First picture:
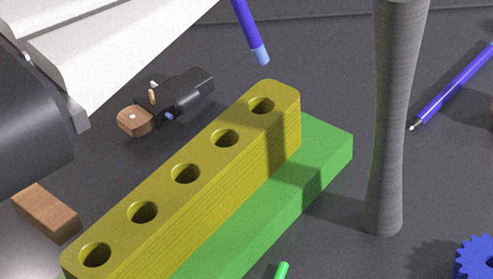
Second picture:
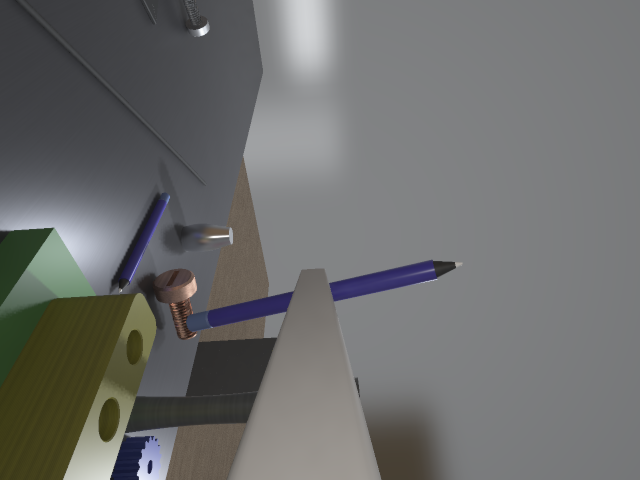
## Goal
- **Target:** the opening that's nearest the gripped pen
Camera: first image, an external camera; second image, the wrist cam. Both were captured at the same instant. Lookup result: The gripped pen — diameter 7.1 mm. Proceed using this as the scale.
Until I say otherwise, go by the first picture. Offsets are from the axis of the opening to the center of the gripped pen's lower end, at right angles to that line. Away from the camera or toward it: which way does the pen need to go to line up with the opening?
toward
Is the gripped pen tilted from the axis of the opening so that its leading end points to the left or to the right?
Right
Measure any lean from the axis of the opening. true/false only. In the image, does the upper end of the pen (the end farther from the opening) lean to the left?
true
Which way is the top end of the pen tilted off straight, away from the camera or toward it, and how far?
Away from the camera, 9 degrees
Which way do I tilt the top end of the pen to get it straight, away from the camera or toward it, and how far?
Toward the camera, 9 degrees
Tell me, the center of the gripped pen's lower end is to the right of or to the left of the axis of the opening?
Right
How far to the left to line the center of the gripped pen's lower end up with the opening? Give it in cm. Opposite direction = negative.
+0.28
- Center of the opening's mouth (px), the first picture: (261, 105)
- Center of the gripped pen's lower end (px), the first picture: (263, 63)
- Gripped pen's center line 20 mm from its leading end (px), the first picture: (249, 29)
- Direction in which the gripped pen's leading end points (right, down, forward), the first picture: [0.36, 0.76, 0.54]
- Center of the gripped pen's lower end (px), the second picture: (189, 323)
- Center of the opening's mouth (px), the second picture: (135, 346)
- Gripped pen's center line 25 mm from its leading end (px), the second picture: (243, 311)
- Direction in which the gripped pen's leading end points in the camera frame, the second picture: [-0.93, 0.24, 0.29]
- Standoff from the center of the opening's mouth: 2.13 cm
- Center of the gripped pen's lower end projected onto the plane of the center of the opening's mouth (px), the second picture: (138, 326)
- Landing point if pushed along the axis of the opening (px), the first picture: (265, 95)
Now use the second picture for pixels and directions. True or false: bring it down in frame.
True
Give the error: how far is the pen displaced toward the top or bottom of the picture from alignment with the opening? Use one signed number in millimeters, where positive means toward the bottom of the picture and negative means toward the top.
-8.0 mm
